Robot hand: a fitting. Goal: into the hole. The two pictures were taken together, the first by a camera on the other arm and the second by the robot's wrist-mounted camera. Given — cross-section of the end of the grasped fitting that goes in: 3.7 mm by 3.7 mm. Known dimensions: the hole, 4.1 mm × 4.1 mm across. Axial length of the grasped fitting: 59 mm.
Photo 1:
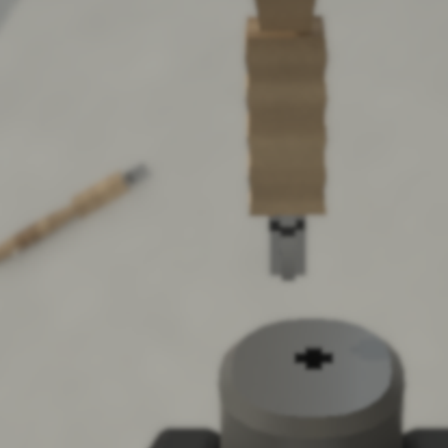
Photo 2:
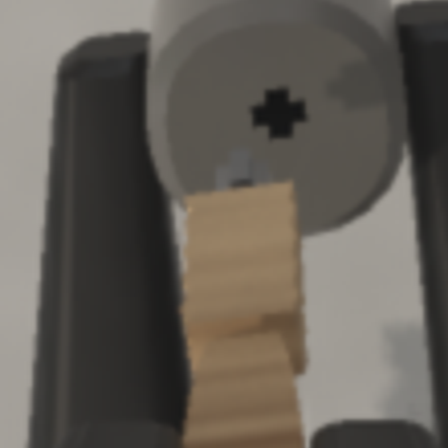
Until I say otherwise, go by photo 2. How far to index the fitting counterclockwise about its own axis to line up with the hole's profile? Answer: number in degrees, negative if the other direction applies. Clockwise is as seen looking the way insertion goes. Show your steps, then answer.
Across its tip, its midline runs from (217, 174) to (269, 167)
Matched to the hole, that would run from (217, 173) to (269, 168)
So it's rolled about 2° counterclockwise
Answer: -2
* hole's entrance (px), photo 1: (314, 358)
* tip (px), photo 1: (288, 272)
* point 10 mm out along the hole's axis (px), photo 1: (314, 278)
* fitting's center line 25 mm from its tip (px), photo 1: (285, 38)
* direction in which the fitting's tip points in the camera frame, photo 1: [0.00, 0.78, 0.62]
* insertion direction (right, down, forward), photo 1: [0.00, 0.78, 0.62]
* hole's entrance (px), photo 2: (278, 113)
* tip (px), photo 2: (243, 171)
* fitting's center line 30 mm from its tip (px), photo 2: (245, 380)
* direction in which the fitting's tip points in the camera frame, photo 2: [0.00, -0.52, 0.86]
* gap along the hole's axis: 10.4 mm
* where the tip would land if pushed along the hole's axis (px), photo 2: (243, 110)
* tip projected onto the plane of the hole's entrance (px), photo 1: (289, 355)
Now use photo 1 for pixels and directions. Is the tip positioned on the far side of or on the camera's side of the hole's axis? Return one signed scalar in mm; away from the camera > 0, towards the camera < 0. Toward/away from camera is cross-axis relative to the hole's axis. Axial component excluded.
+0.6
